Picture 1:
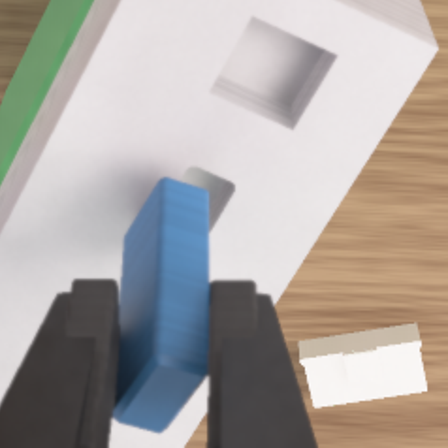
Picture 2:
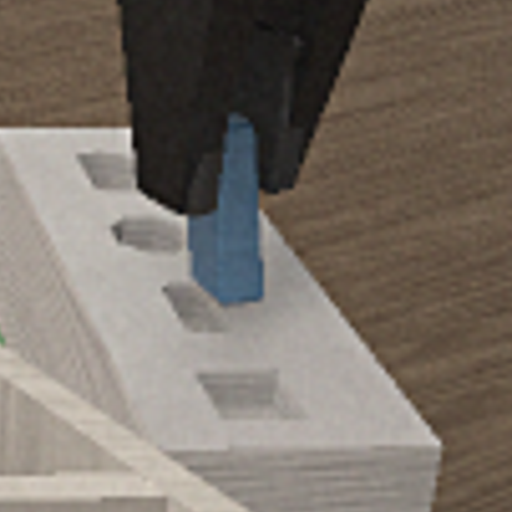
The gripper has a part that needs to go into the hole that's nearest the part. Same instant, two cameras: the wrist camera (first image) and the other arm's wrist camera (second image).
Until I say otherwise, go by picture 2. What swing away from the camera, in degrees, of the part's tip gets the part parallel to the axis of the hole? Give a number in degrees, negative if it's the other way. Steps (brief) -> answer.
If it were straight, the part would be seen about 63° from end-on
It's seen about 71° from end-on
Its back end leans 71 - 63 = 8° away from the camera, so its tip points toward the camera
Answer: 8
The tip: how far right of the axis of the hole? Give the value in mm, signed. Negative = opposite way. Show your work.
Tip at [227, 291], hole at [196, 307]
Gap along the axis ≈ 3.4 mm
Pushed straight in, it lands at [224, 310]
Its miss has a component of 28.0 px right
Scale that way ≈ 6.63 px/mm
Offset = 28.0 / 6.63 = 4.2 mm
Answer: 4.2
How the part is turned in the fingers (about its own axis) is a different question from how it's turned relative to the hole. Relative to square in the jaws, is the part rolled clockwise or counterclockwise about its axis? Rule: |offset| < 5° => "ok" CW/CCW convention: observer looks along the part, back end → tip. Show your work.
Across its tip, its midline runs from [209, 293] to [244, 288]
Square in the fingers, that would run from [214, 295] to [239, 286]
So it's rolled about 26° clockwise
Answer: Clockwise
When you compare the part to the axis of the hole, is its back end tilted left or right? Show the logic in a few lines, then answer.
Tip at [227, 291]
10 mm back along its center line: [223, 228]
If it were straight, that would be at [235, 233]
The difference has a component of 12.6 px left
At about 6.72 px/mm, that's 12.6 / 6.72 = 1.9 mm
Its back end leans asin(1.9 / 10) = 11° that way, so its tip points right
Answer: Left
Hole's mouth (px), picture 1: [191, 213]
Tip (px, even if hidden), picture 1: [165, 211]
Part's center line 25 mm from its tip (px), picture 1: [160, 377]
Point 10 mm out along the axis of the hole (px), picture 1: [189, 259]
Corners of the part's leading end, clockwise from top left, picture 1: [165, 176], [203, 188], [166, 245], [129, 233]
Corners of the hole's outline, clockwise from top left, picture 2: [159, 285], [205, 285], [235, 331], [187, 332]
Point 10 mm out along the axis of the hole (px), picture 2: [204, 250]
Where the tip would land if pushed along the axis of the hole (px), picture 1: [167, 197]
